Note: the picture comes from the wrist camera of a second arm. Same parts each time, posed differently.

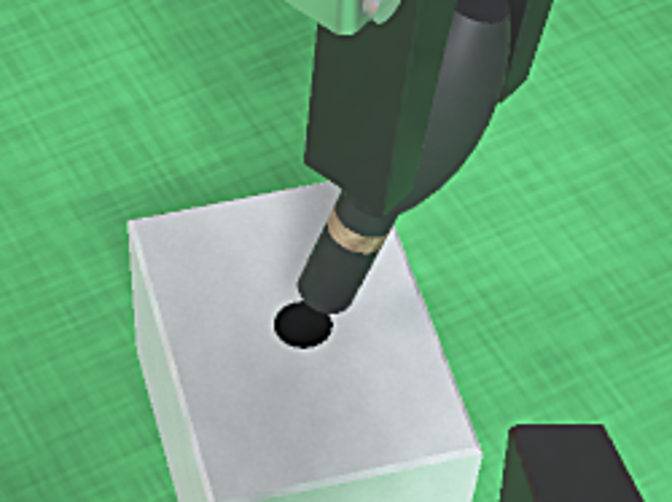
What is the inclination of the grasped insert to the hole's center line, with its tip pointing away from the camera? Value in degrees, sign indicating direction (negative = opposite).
-7
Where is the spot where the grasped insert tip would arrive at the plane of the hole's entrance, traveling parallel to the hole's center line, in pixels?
(321, 320)
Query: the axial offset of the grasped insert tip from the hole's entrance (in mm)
6.2 mm

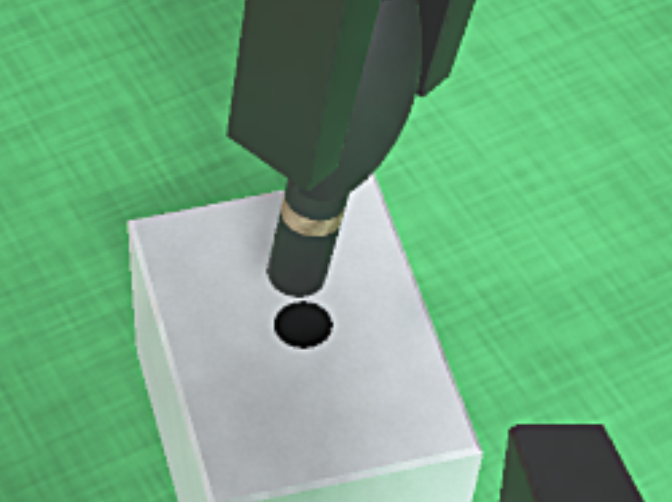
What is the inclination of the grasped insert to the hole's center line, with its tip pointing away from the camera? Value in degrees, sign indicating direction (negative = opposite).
-3
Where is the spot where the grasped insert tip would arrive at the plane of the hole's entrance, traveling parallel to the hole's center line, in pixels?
(292, 324)
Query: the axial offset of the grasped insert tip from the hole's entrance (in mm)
10.6 mm

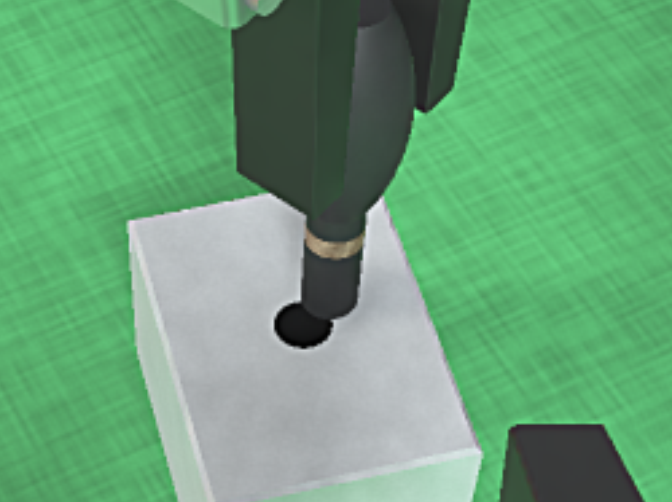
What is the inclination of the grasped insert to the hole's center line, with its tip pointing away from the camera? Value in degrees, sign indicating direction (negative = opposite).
-5
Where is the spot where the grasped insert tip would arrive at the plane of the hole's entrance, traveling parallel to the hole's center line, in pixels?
(328, 301)
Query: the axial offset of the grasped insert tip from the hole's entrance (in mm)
0.5 mm

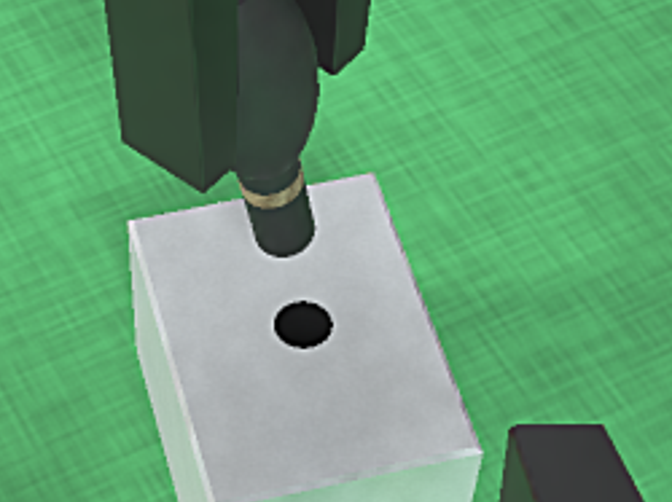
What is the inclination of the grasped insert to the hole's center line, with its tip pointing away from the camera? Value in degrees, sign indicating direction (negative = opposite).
9
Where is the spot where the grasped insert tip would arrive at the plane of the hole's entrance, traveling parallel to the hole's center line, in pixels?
(281, 312)
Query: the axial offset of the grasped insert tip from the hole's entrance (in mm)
17.0 mm

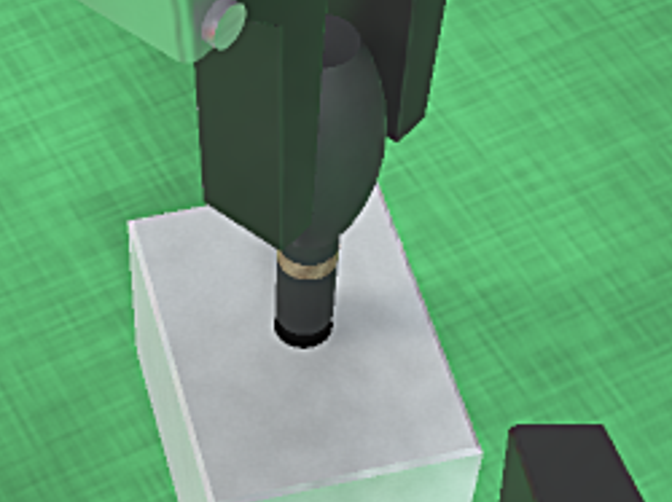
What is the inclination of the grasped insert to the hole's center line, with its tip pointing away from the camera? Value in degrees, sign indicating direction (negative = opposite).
0
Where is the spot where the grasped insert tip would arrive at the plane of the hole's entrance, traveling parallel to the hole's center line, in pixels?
(303, 324)
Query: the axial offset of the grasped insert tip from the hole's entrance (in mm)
2.7 mm

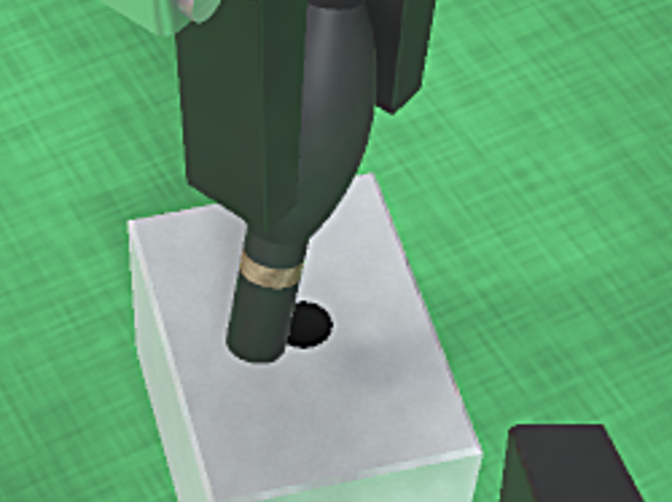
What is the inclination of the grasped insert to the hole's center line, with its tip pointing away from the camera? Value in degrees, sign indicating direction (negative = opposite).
-18
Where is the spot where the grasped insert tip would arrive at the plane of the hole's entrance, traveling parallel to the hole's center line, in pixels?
(253, 380)
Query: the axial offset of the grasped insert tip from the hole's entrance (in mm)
7.8 mm
